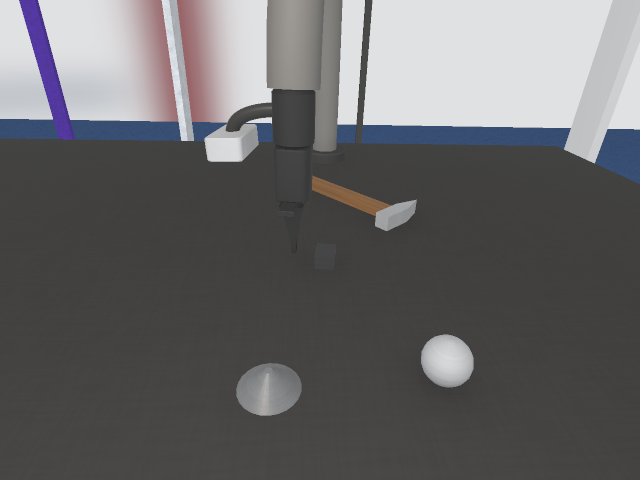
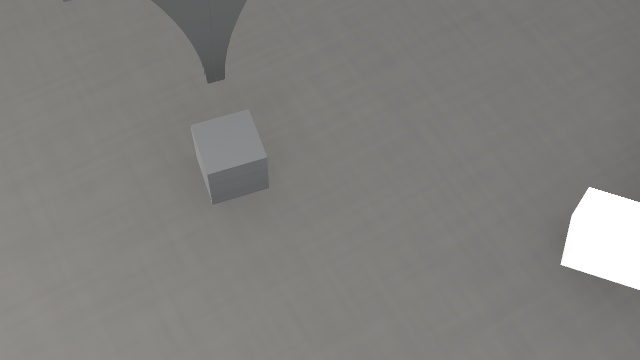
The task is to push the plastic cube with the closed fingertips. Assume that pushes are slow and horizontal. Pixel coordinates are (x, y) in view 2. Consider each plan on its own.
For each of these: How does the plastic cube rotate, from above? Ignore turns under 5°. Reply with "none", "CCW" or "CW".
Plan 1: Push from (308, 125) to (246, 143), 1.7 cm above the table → none
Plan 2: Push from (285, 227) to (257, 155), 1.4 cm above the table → CCW
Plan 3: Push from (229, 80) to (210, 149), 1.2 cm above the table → CCW
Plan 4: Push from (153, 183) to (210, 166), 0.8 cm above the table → none
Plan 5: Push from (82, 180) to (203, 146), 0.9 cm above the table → CW
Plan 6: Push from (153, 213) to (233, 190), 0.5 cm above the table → CCW
